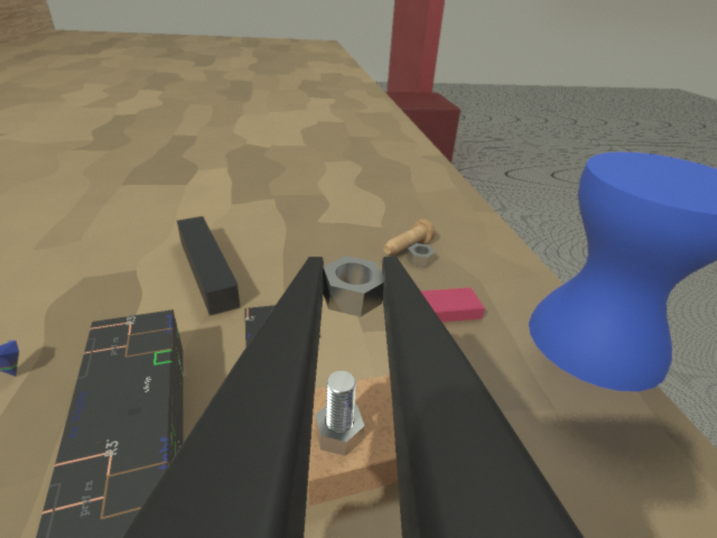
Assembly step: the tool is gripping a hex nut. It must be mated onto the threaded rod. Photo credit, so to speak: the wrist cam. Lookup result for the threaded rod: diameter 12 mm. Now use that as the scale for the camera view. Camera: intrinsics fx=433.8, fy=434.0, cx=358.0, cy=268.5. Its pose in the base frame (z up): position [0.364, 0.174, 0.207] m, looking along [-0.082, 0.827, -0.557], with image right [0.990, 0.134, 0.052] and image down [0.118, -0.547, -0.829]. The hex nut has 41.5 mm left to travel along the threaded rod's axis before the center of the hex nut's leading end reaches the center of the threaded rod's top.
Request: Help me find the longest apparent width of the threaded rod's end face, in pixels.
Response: 29 px
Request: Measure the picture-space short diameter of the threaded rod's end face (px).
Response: 22 px
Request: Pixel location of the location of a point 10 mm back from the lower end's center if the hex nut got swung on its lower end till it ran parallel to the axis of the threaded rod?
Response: (352, 273)
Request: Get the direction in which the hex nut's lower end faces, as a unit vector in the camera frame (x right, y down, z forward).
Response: [-0.11, 0.82, 0.56]
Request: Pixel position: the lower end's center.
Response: (351, 297)
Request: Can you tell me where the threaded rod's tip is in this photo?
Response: (341, 380)
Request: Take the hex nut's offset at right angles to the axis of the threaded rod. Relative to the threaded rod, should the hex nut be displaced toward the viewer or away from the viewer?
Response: Toward the viewer
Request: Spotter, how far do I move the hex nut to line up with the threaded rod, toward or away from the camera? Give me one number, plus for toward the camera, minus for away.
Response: +1.4 mm
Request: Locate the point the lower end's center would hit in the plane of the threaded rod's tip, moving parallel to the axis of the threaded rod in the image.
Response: (347, 378)
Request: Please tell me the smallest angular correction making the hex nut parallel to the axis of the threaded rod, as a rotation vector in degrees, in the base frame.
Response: [0, -3, 0]
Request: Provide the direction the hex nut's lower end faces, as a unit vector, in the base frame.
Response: [-0.06, 0.00, -1.00]
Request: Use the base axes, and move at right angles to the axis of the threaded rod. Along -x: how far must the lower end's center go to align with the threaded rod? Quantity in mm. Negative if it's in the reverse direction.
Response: +2.0
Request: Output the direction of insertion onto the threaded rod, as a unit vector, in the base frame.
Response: [0.00, 0.00, -1.00]
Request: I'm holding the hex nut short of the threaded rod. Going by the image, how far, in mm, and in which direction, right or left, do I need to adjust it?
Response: 2.2 mm, left
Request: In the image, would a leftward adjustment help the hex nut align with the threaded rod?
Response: Yes
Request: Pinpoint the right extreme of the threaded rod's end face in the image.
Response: (355, 381)
